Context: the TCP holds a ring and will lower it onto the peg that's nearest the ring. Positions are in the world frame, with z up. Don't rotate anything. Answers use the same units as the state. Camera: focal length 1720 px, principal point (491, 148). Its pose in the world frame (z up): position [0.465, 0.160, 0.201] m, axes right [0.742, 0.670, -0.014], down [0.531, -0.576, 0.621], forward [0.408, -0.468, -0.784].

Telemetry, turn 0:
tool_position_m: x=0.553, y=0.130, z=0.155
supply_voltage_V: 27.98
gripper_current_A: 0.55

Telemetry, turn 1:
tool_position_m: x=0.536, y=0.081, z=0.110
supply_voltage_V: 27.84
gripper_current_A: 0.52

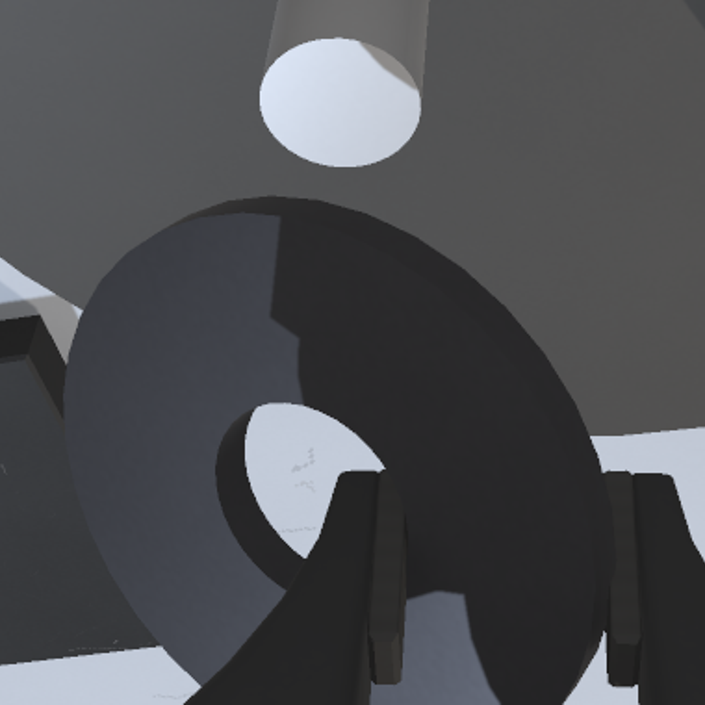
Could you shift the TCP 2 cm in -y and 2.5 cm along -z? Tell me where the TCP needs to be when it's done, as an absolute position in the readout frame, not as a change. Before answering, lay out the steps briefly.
Now at x=0.536, y=0.081, z=0.110
Move by x=0.000, y=-0.020, z=-0.025
x: 0.536 + 0.000 = 0.536
y: 0.081 - 0.020 = 0.061
z: 0.110 - 0.025 = 0.085
Final answer: x=0.536, y=0.061, z=0.085

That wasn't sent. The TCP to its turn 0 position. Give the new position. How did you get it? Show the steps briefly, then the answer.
Now at x=0.536, y=0.081, z=0.110
Move by x=0.017, y=0.049, z=0.045
x: 0.536 + 0.017 = 0.553
y: 0.081 + 0.049 = 0.130
z: 0.110 + 0.045 = 0.155
Final answer: x=0.553, y=0.130, z=0.155

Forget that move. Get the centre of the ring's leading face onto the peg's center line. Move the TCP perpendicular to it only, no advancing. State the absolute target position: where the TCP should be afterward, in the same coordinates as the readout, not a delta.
x=0.531, y=0.081, z=0.110
